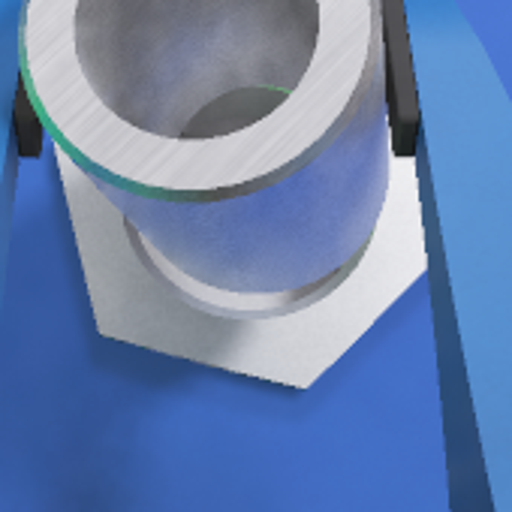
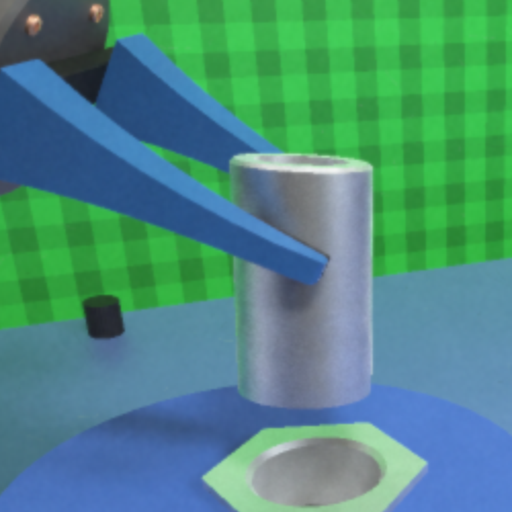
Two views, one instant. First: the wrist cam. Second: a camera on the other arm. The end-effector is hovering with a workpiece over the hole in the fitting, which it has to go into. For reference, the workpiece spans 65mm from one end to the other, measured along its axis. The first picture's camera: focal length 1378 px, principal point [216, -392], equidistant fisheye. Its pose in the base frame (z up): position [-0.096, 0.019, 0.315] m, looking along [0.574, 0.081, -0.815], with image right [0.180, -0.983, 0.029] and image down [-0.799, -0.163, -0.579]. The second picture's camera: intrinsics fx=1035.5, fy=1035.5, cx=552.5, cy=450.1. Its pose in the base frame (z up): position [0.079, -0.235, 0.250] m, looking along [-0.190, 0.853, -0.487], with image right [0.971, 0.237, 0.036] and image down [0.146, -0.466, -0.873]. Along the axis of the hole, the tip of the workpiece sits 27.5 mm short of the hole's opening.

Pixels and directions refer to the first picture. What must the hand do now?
Tilt the workpiece's rear end 9 degrees right, pivoting on its lower end. Move the workpiece 1 mm up in the image. Then slide it straight in.
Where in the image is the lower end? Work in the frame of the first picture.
[258, 167]
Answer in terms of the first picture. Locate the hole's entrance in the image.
[250, 194]
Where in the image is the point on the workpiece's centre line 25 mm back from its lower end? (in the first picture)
[239, 123]
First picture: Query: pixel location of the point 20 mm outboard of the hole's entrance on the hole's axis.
[257, 169]
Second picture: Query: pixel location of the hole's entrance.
[316, 469]
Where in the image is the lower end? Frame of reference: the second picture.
[305, 388]
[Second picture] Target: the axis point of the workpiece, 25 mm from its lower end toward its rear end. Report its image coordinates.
[304, 304]
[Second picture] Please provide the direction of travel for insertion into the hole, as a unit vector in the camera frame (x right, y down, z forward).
[-0.04, 0.87, 0.49]
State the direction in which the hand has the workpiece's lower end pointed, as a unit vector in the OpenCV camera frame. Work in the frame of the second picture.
[-0.07, 0.94, 0.35]
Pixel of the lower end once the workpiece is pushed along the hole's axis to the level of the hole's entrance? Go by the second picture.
[312, 469]
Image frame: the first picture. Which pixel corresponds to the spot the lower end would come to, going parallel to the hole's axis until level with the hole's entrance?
[249, 202]
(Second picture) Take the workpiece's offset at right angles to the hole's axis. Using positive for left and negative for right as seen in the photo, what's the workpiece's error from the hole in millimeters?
+1 mm
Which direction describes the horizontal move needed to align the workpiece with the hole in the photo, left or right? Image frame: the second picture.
Right
